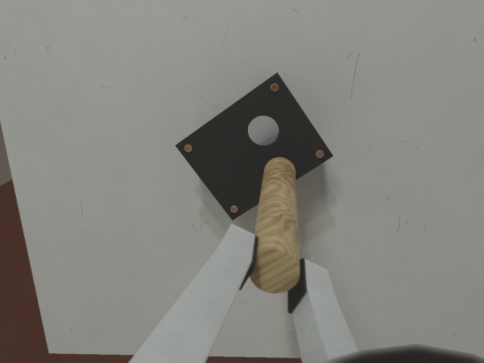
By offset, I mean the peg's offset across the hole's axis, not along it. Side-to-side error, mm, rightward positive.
9.5 mm

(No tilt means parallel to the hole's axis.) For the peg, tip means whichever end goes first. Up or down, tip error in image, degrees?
Up 2°

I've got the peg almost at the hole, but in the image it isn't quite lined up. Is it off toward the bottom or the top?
bottom
